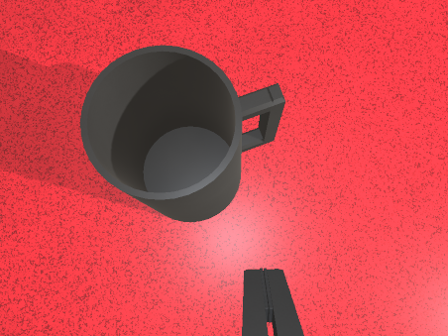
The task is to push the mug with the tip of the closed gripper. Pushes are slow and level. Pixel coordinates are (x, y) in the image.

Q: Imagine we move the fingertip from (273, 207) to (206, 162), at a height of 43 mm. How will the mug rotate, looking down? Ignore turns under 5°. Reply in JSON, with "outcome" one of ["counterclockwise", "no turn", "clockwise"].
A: {"outcome": "no turn"}
